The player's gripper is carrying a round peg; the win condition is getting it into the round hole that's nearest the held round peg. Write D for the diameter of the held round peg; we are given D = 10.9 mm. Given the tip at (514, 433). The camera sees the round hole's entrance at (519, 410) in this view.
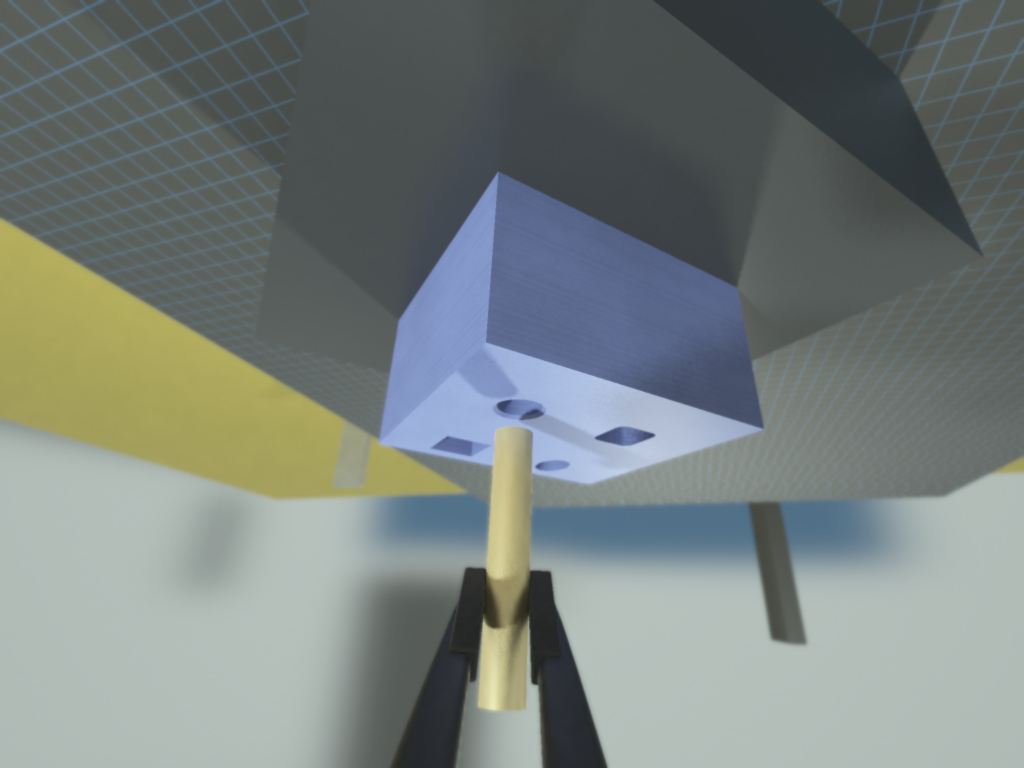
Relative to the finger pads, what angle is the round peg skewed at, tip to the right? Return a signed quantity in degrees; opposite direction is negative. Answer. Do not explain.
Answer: +0.1

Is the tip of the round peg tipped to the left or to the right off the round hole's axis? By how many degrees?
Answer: 0.1° right

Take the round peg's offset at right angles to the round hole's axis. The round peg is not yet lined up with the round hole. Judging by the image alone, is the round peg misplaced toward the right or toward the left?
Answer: Toward the left

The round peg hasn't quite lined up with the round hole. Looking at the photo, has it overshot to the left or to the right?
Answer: It has overshot to the left.

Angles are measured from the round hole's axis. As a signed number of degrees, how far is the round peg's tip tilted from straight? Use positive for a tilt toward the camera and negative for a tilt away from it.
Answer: -2.1°
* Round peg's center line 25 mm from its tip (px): (510, 522)
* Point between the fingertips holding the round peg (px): (507, 581)
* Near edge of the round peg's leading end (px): (514, 426)
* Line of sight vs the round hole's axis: 67.6°
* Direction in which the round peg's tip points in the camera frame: [0.04, -0.89, 0.46]
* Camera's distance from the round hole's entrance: 14.2 cm
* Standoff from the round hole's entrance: 7.2 mm
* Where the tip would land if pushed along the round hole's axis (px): (514, 410)
